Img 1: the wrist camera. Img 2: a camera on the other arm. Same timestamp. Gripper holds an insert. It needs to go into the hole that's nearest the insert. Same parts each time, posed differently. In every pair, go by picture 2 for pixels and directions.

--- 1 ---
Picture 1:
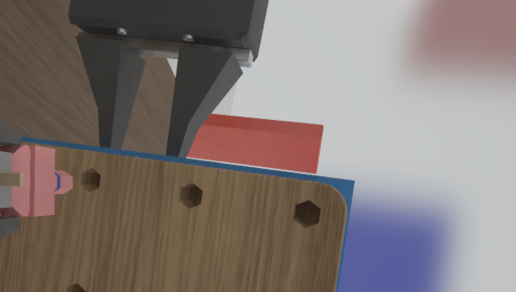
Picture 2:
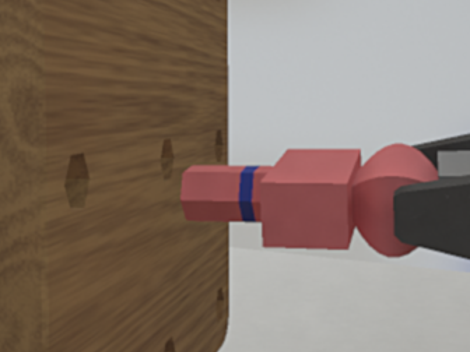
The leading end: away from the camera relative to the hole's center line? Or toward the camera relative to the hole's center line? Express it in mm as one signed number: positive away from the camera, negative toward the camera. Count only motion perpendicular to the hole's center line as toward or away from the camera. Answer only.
+1.4

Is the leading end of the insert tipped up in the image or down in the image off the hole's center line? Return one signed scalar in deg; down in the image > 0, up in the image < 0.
0

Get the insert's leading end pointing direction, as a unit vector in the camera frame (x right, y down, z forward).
[-0.97, 0.00, 0.26]

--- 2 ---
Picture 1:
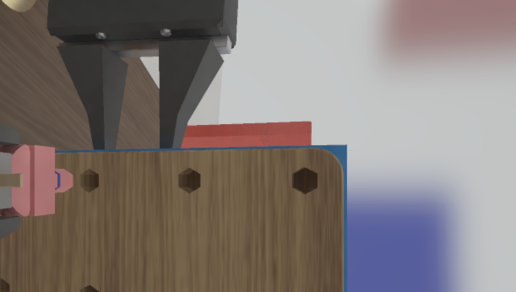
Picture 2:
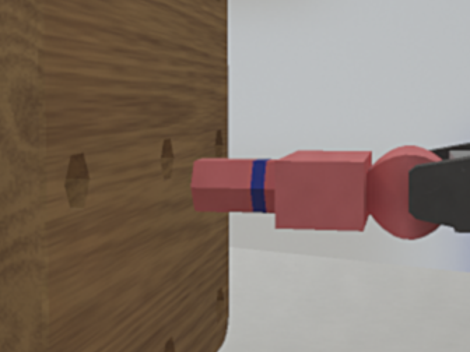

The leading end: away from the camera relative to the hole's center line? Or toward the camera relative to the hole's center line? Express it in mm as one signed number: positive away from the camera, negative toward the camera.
0.0

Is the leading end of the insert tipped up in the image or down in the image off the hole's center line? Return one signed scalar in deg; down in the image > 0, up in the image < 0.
0

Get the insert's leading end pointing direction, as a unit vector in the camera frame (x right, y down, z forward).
[-0.97, 0.00, 0.24]

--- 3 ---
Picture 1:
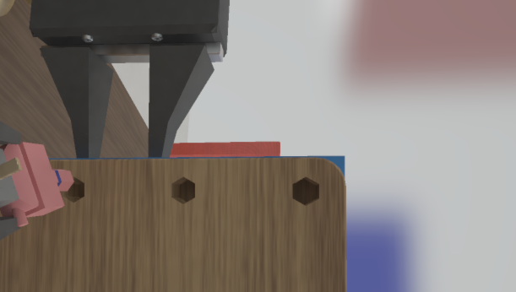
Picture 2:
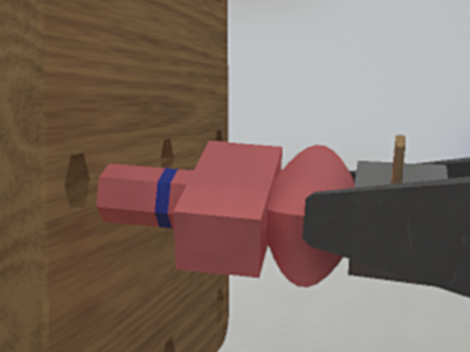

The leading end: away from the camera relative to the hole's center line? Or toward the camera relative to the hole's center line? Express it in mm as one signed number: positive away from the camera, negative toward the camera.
-3.5

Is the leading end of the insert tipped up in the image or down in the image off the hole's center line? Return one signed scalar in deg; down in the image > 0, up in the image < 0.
-4

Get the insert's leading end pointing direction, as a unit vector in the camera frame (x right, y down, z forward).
[-0.98, -0.08, 0.19]

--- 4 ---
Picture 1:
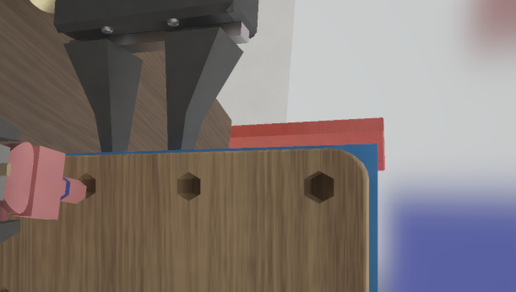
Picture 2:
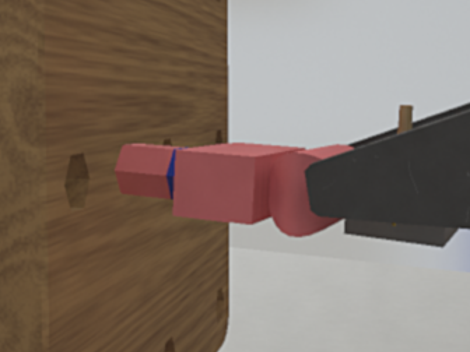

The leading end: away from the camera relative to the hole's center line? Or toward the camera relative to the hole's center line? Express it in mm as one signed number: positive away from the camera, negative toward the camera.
+2.2

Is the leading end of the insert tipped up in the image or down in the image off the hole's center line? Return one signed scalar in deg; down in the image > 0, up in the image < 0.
-4

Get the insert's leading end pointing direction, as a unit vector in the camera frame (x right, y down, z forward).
[-0.92, -0.07, 0.40]
